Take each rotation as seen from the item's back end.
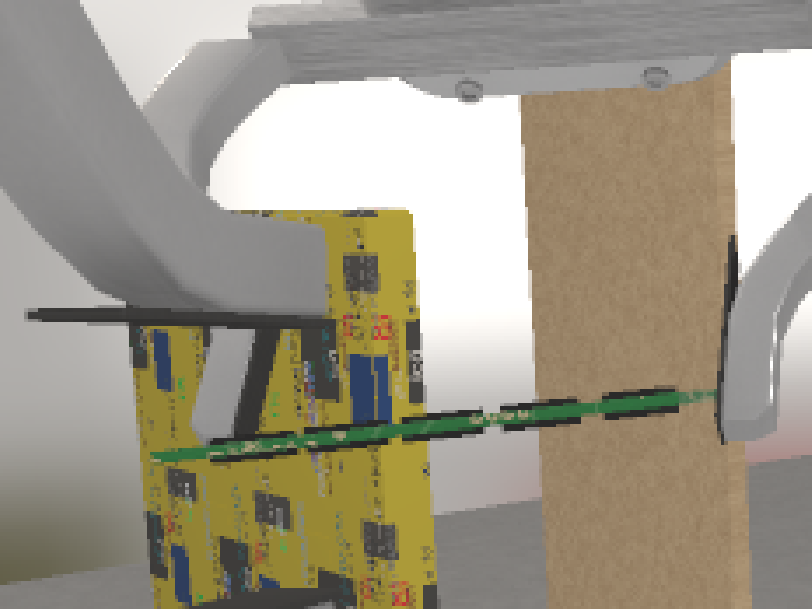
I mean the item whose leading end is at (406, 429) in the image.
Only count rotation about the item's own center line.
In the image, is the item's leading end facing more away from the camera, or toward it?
Toward

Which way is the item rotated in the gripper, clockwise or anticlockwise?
Clockwise
